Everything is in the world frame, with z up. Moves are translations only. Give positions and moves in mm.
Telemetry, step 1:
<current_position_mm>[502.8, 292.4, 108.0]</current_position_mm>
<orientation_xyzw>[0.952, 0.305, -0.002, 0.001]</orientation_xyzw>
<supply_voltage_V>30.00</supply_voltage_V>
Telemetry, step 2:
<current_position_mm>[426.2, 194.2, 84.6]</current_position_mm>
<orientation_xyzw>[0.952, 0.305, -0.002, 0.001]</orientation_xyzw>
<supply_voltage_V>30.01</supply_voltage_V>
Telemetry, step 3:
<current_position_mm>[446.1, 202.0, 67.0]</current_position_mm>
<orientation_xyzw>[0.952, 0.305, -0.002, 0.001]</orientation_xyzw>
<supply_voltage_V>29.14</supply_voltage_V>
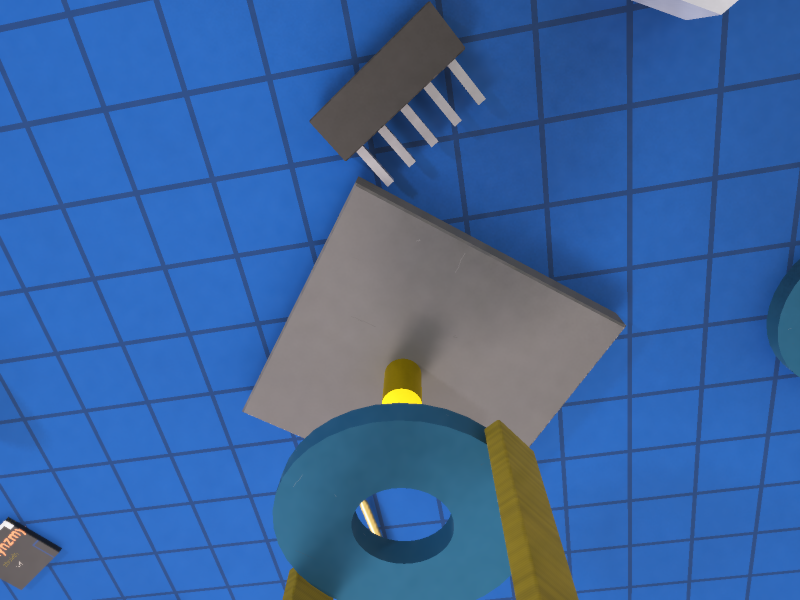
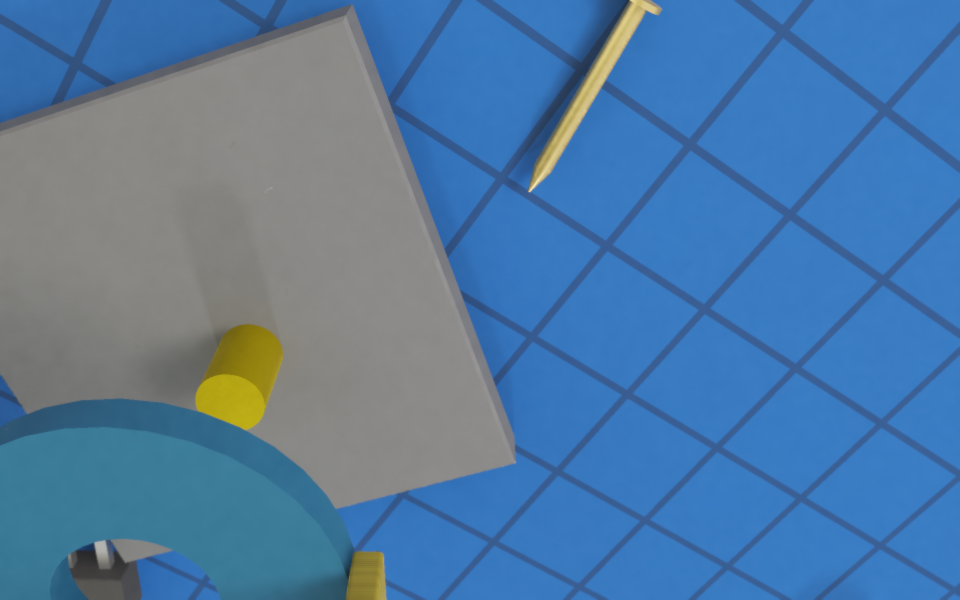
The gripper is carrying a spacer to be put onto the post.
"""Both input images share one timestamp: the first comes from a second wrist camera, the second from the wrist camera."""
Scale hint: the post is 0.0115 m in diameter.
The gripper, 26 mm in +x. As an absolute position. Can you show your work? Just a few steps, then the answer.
Now at [446.1, 202.0, 67.0]
Move by [26.0, 0.0, 0.0]
x: 446.1 + 26.0 = 472.1
y: 202.0 + 0.0 = 202.0
z: 67.0 + 0.0 = 67.0
Answer: [472.1, 202.0, 67.0]

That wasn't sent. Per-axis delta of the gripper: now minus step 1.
[-56.7, -90.4, -41.0]

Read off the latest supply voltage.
29.14 V
